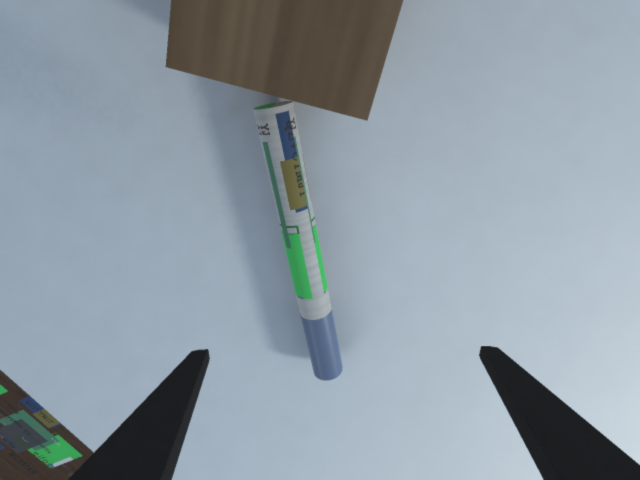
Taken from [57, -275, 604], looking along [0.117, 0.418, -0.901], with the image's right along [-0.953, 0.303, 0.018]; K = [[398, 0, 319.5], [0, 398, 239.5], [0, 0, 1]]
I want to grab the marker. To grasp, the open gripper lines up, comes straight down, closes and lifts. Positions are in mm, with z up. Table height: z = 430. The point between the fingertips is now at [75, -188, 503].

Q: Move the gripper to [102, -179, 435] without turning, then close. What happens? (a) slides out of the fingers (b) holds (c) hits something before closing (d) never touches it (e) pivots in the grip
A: b

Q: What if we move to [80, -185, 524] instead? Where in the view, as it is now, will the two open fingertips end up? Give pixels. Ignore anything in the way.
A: [180, 415] and [492, 410]

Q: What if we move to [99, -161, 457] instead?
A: [208, 339] and [397, 337]
